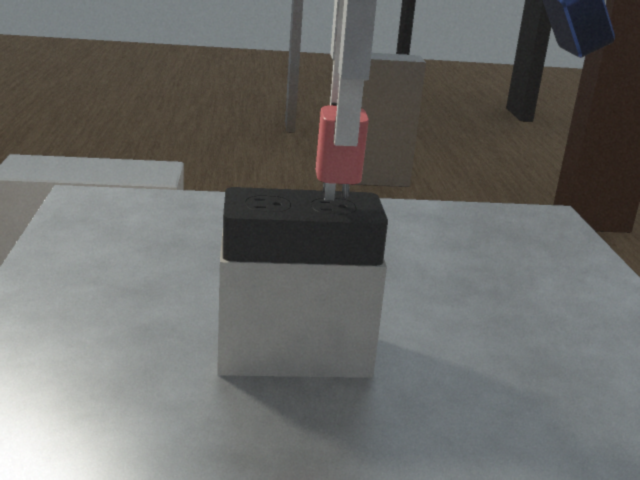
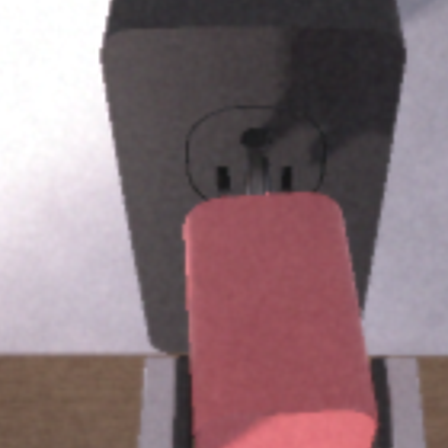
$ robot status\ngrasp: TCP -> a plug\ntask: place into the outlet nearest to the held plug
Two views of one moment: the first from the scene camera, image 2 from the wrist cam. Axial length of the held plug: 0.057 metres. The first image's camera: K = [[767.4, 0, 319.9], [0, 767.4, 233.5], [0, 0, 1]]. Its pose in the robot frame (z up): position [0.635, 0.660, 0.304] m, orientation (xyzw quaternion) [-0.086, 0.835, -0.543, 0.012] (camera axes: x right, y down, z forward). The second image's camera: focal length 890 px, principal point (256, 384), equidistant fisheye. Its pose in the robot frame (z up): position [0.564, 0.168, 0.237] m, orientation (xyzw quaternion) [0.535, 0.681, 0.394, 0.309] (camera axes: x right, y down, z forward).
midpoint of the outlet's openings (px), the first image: (333, 206)
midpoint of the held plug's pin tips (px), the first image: (336, 196)
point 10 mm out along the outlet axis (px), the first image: (335, 191)
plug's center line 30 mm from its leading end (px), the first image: (340, 153)
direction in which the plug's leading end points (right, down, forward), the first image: [-0.08, 0.87, 0.48]
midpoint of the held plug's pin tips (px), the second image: (256, 183)
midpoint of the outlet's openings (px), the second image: (255, 161)
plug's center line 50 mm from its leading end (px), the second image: (281, 416)
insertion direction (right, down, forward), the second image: [0.00, -0.87, 0.50]
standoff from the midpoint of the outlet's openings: 6.7 mm
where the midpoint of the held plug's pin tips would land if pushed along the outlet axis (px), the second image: (256, 157)
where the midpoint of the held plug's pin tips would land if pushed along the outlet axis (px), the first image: (335, 206)
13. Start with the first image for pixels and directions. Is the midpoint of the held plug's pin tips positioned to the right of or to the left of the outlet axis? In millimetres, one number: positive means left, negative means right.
-0.9
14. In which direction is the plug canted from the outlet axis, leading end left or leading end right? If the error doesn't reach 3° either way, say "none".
none
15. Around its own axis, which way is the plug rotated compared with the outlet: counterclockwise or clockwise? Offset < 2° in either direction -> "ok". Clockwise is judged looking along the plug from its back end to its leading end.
ok
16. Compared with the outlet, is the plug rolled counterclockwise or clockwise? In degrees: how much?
0°
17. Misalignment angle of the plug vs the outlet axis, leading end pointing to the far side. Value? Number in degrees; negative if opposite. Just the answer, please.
5
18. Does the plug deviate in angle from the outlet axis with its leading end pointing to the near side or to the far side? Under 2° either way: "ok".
far side
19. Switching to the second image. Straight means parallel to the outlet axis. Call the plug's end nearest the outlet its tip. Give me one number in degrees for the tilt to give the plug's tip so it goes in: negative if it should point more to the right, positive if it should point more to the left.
-5°
